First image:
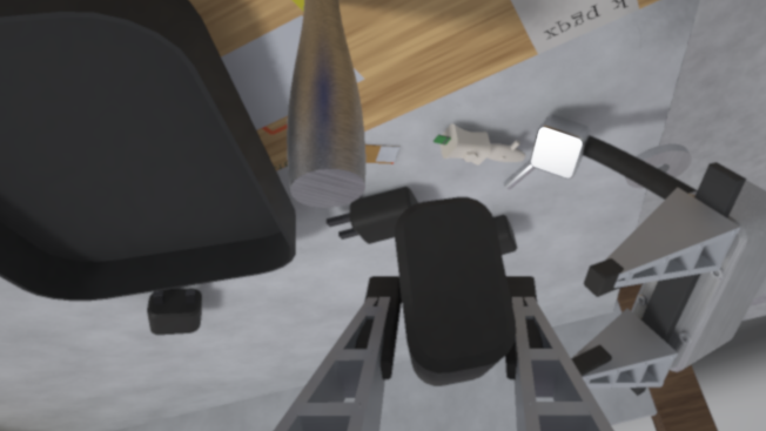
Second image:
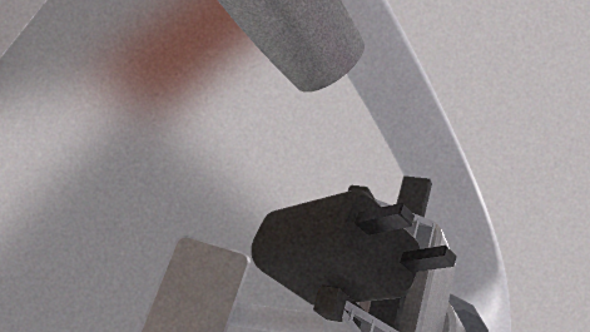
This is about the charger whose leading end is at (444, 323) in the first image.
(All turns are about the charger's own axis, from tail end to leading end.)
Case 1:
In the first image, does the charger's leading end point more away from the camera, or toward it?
Away
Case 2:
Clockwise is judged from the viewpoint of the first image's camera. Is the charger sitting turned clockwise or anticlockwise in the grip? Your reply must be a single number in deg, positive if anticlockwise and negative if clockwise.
10
